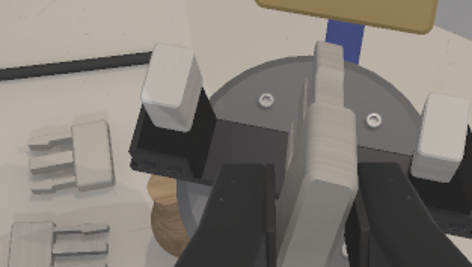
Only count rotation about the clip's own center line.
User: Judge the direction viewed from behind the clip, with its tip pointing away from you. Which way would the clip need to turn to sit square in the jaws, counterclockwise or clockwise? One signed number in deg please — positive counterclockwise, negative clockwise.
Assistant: 14.4
